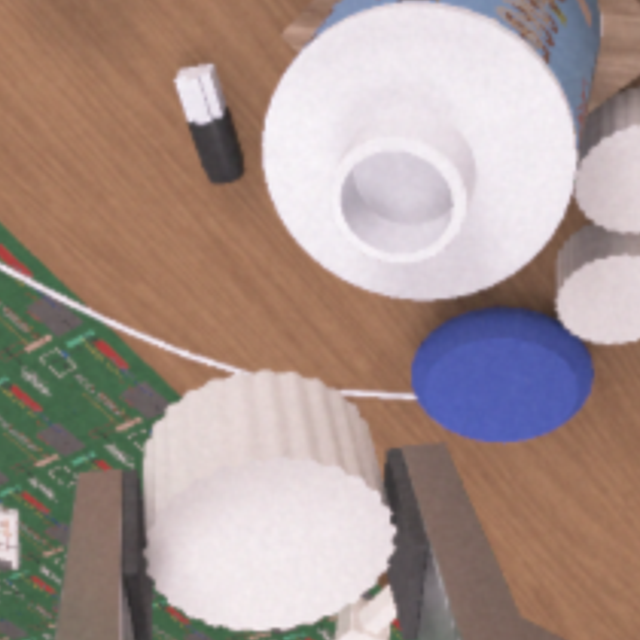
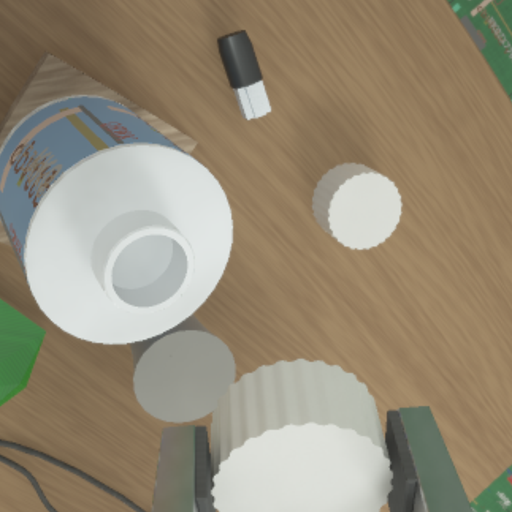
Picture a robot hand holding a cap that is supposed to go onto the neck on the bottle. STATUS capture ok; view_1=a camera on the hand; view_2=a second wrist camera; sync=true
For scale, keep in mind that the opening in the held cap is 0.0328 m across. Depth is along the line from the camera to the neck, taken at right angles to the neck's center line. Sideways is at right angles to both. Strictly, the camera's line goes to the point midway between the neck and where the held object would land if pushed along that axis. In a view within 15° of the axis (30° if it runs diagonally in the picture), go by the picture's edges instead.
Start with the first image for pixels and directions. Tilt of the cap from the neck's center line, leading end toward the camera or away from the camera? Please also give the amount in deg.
8° away
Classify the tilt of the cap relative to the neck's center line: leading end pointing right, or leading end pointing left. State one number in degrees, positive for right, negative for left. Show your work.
Leading end at (257, 462)
20 mm back along its center line: (269, 550)
If it were straight, that would be at (218, 548)
The difference has a component of 48.1 px right
At about 6.59 px/mm, that's 48.1 / 6.59 = 7.3 mm
Its back end leans asin(7.3 / 20) = 21° that way, so its leading end points left
Answer: -21
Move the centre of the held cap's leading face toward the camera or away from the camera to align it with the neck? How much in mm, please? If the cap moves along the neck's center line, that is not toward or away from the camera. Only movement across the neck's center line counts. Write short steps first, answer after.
The first image: leading end at (257, 462), neck at (395, 204)
The second image: leading end at (294, 425), neck at (150, 271)
Let g be the gap along the axis, d the offset away from the first image's camera, and s the offset to the right in the first image
s ≈ -3.9 mm
In the first image it looks 46.3 mm out along the axis: 0.51 g + 0.86 d + 0.01 s = 46.3
In the second image it looks 47.3 mm out along the axis: 0.53 g - 0.62 d - 0.58 s = 47.3
Solving: g = 87.4 mm, d = 2.1 mm
Answer: 2.1 mm toward
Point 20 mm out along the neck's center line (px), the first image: (375, 250)
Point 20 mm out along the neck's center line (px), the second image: (172, 299)
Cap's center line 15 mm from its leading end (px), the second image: (300, 473)
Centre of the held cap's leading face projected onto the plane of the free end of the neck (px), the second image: (162, 265)
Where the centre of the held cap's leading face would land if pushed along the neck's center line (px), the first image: (375, 205)
